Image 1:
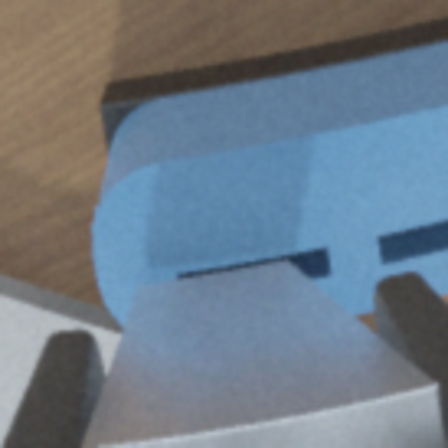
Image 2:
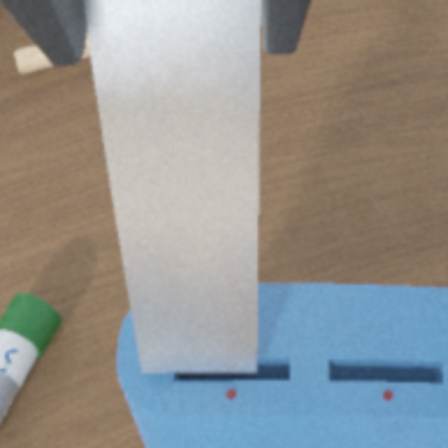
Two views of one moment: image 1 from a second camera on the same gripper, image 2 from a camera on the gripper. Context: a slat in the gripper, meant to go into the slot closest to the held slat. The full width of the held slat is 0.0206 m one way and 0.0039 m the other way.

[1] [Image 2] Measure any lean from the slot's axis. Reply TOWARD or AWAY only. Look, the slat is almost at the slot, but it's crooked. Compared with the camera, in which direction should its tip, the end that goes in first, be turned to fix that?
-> AWAY
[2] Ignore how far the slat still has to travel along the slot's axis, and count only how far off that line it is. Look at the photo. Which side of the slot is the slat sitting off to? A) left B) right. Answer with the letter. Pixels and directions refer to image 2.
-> A
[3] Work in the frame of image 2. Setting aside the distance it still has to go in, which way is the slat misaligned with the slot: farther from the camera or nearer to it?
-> Farther
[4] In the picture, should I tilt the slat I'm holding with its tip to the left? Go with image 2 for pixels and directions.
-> No
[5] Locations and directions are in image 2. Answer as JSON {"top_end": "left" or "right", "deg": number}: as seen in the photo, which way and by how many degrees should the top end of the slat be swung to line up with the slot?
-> {"top_end": "left", "deg": 3}
